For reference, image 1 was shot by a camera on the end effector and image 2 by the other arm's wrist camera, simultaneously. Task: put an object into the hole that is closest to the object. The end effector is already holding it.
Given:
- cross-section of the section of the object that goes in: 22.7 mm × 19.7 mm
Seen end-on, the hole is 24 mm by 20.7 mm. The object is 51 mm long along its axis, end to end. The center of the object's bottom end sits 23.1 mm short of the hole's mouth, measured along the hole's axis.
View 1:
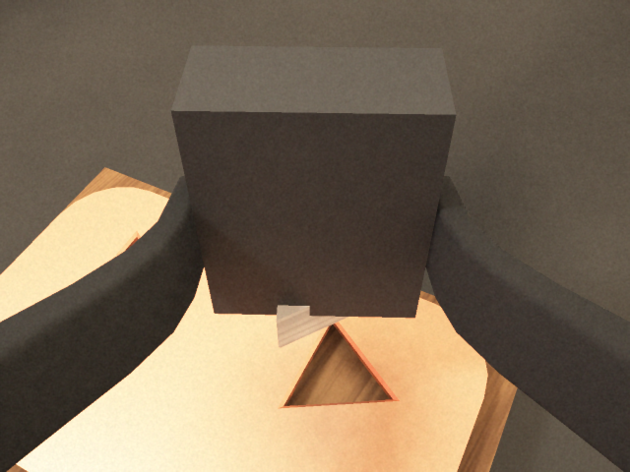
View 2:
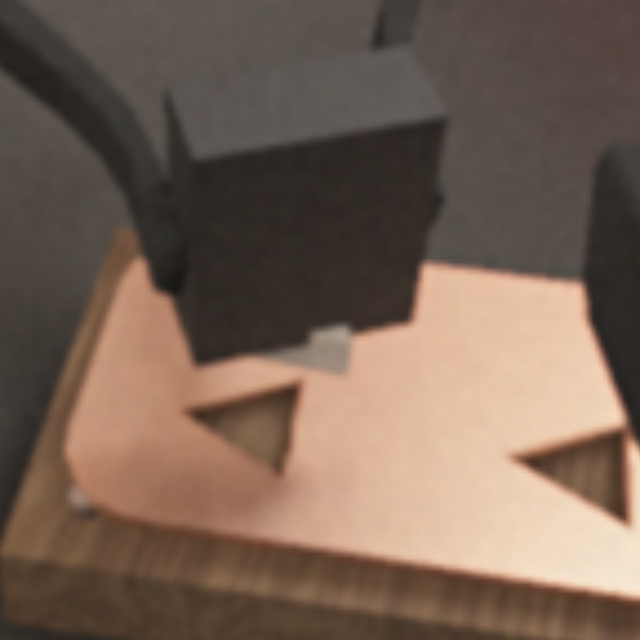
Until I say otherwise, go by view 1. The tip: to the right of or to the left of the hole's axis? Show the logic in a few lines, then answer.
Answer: Tip at [315, 301], hole at [336, 372]
Gap along the axis ≈ 23.1 mm
Pushed straight in, it lands at [319, 355]
Its miss has a component of 15.1 px left
Scale that way ≈ 4.43 px/mm
Offset = 15.1 / 4.43 = 3.4 mm
Answer: left
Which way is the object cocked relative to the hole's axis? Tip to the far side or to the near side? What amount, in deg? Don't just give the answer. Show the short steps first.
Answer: Tip at [315, 301]
50 mm back along its center line: [314, 85]
If it were straight, that would be at [300, 105]
The difference has a component of 21.5 px to the far side
At about 4.78 px/mm, that's 21.5 / 4.78 = 4.5 mm
Its back end leans asin(4.5 / 50) = 5° that way, so its tip points to the near side
Answer: 5 deg to the near side
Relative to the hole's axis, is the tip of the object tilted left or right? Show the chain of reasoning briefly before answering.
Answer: Tip at [315, 301]
50 mm back along its center line: [314, 85]
If it were straight, that would be at [300, 105]
The difference has a component of 15.6 px right
At about 7.36 px/mm, that's 15.6 / 7.36 = 2.1 mm
Its back end leans asin(2.1 / 50) = 2° that way, so its tip points left
Answer: left
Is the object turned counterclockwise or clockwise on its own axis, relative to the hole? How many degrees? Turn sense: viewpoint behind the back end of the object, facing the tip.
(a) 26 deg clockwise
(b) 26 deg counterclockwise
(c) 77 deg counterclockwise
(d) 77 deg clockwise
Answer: b
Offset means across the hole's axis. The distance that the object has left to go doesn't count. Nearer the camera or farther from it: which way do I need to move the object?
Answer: Nearer the camera.
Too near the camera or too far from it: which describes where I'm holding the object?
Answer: Too far from it.
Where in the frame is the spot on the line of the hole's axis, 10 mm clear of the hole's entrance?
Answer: [335, 351]
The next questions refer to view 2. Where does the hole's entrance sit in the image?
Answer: [254, 418]
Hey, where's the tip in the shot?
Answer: [288, 336]
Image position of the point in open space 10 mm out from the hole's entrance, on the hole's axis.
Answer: [256, 378]
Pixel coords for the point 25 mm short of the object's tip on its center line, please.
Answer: [296, 230]
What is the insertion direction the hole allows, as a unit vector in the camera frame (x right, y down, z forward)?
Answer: [-0.04, 0.74, 0.67]
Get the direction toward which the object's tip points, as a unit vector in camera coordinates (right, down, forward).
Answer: [-0.03, 0.67, 0.74]
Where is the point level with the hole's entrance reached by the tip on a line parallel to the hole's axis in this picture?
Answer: [281, 431]
